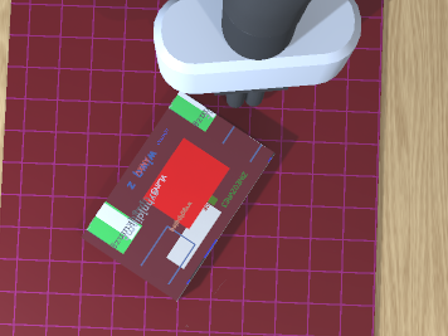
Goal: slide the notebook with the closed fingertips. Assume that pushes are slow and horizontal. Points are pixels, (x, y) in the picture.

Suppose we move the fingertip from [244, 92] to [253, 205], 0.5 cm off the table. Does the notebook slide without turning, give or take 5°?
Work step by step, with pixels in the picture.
In the picture, it goes mostly down.
The center of mass is at [178, 196].
The push's line passes right of the center of mass.
Pushing down, right of the center of mass, turns it clockwise.
Answer: No.
